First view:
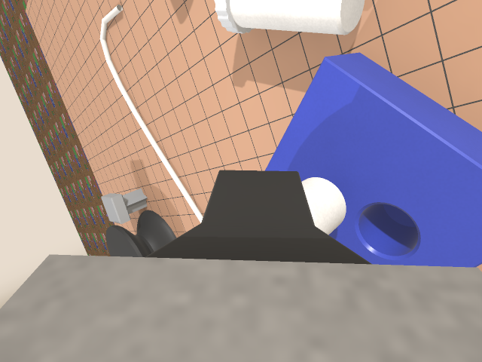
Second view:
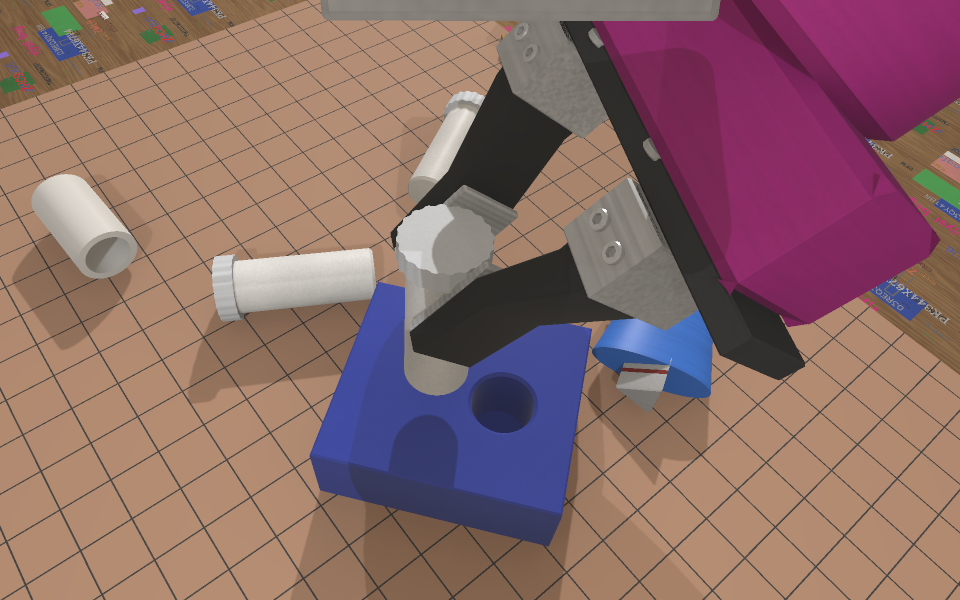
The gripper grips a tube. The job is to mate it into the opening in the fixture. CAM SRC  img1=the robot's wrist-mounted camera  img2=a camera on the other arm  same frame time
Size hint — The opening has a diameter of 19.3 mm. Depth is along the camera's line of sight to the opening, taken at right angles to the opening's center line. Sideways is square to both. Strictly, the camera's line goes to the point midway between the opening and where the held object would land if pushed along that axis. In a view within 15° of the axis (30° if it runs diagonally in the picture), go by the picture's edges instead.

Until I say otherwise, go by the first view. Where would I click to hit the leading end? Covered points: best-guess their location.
(320, 202)

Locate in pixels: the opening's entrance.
(385, 231)

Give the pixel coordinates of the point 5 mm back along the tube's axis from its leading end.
(313, 208)

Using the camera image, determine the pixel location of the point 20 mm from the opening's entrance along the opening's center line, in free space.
(360, 261)

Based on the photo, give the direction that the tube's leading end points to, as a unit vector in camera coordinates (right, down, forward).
[0.64, -0.29, 0.71]

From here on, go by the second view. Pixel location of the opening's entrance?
(503, 402)

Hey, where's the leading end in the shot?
(436, 370)

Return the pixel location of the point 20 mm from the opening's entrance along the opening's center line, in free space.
(509, 368)

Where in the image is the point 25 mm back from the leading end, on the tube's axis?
(440, 316)

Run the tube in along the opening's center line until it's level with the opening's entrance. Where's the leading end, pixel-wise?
(435, 389)

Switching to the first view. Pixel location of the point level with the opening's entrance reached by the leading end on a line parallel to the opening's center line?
(336, 191)

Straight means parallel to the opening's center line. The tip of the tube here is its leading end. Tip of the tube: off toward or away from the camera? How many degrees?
Away, 4°

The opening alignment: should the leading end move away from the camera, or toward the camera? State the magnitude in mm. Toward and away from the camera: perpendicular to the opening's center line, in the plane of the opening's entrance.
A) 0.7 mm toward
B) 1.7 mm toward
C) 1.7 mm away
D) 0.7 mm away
B

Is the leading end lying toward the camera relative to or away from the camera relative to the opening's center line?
Away
